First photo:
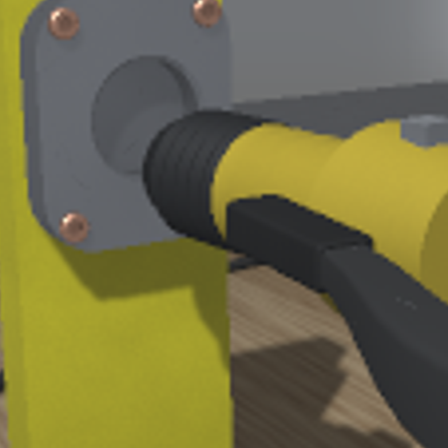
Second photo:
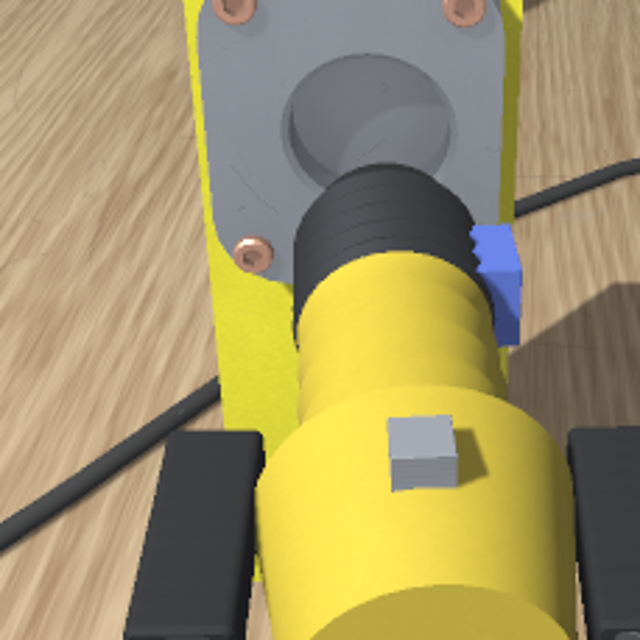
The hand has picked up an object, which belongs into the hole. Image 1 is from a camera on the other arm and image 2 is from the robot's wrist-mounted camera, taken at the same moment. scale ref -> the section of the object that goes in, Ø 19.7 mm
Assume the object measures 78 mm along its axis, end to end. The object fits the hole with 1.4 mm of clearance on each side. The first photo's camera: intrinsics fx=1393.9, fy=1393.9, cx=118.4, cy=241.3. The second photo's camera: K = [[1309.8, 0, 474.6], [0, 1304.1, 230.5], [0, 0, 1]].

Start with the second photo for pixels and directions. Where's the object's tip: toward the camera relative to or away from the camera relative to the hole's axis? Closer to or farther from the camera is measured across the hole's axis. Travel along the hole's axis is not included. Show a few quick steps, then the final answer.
The second photo: tip at [384, 224], hole at [369, 135]
The first photo: tip at [185, 168], hole at [149, 118]
Let g be the gap along the axis, d the offset away from the second photo's camera, and s the offset to the right in the second photo
s ≈ 2.9 mm
In the second photo it looks 11.7 mm out along the axis: 0.45 g + 0.9 d - 0.02 s = 11.7
In the first photo it looks 7.0 mm across the axis (down is positive): 0.96 d - 0.28 s = 7.0
Solving: g = 9.9 mm, d = 8.1 mm
Final answer: away

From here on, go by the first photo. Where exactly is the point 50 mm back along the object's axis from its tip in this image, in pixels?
[356, 215]

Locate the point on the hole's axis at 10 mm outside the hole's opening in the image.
[173, 125]

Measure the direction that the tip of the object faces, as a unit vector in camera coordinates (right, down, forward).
[-0.50, -0.19, 0.85]

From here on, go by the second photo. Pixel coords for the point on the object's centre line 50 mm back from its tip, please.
[410, 468]

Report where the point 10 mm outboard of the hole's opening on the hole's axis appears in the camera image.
[366, 169]

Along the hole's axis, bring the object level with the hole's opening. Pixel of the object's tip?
[386, 188]

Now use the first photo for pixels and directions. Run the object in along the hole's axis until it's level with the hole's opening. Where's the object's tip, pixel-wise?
[161, 160]
